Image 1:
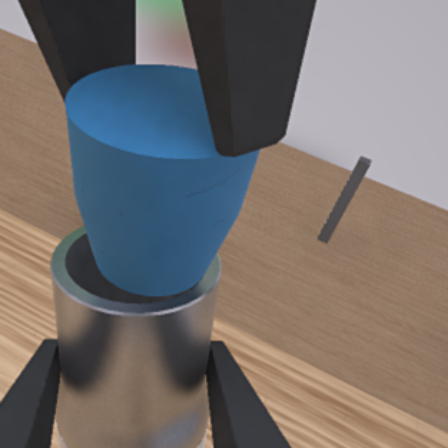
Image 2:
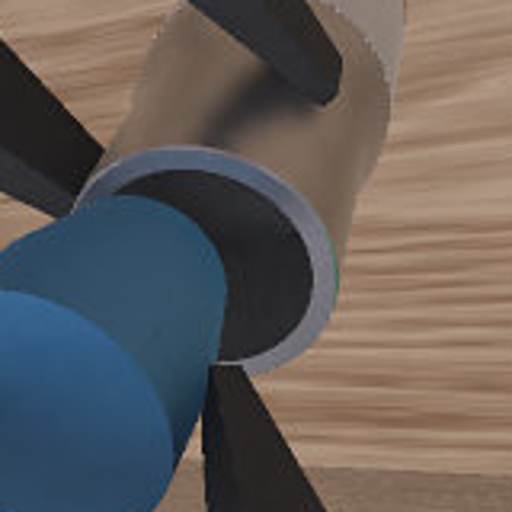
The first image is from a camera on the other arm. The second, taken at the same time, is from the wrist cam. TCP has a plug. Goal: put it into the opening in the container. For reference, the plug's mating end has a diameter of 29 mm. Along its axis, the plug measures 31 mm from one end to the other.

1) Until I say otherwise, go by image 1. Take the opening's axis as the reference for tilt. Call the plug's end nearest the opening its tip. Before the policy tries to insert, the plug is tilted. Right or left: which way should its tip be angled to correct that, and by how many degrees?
Right, 2 degrees
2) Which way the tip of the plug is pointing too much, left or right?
It points too much to the left.
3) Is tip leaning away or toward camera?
away
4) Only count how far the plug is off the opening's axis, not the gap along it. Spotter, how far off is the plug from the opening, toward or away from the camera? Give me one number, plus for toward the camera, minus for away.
+5.3 mm
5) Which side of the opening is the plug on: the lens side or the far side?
the lens side
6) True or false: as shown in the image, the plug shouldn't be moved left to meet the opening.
False
